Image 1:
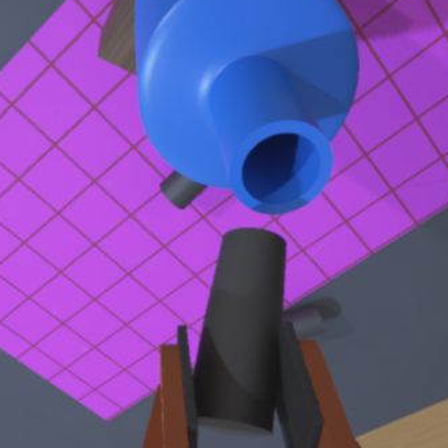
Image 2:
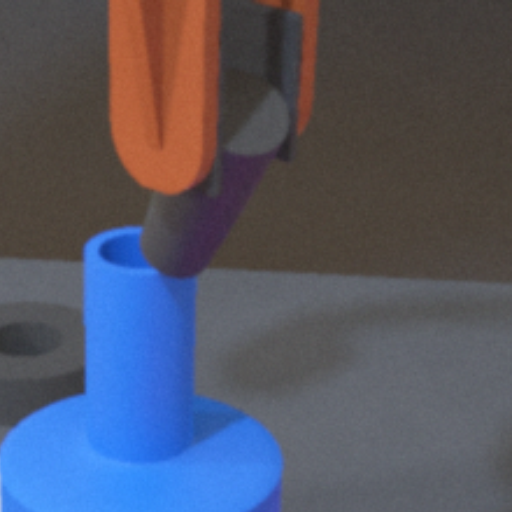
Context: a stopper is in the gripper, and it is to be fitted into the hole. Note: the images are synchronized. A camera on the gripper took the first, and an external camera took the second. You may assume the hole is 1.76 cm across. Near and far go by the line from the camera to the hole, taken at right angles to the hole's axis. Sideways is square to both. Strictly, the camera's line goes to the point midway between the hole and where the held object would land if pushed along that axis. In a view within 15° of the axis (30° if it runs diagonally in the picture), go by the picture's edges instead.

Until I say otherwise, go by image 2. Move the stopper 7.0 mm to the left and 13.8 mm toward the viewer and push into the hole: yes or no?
No. That move goes the wrong way. Tilt the stopper's tail end 15° to the left and 31° away from the viewer, pivoting on its leading end. Shift the stopper 7.0 mm to the left and 13.8 mm away from the viewer. Then guide it straight in.
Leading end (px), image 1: [254, 242]
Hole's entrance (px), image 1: [280, 170]
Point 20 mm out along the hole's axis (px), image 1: [300, 216]
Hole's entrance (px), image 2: [140, 250]
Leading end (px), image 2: [175, 246]
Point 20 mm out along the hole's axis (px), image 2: [141, 156]
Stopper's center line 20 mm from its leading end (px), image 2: [203, 187]
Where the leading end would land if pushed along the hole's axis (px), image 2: [175, 279]
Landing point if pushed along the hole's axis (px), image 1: [249, 225]
